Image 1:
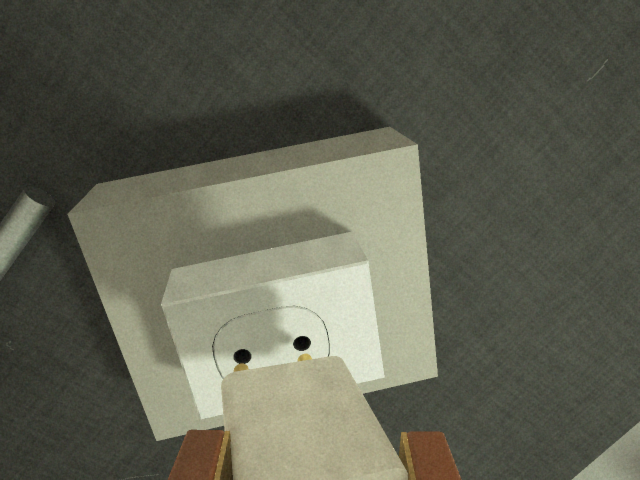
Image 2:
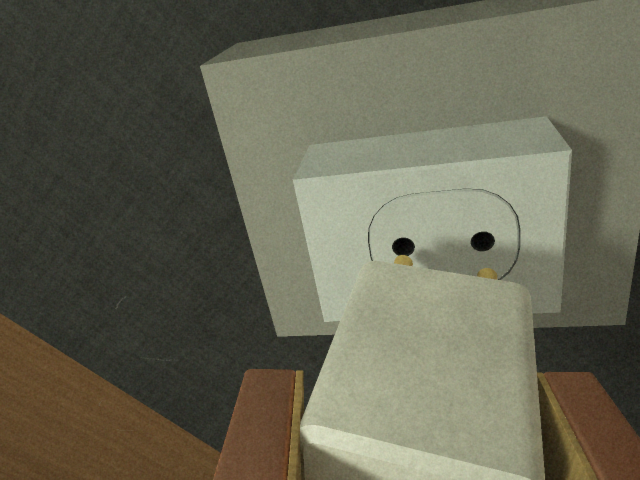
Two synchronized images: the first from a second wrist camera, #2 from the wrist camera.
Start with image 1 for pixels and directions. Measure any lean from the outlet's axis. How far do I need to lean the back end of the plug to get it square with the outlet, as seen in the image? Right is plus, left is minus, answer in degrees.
-8°
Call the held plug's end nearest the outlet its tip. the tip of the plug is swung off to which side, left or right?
left
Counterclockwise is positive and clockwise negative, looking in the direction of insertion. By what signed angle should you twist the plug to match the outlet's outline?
+10°
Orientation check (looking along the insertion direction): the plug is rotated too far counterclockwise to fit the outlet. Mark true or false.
False
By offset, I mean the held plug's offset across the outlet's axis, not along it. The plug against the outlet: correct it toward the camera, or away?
away
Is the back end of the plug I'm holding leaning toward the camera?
Yes.
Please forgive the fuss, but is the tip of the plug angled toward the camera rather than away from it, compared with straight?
No
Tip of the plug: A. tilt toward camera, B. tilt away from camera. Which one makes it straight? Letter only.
A
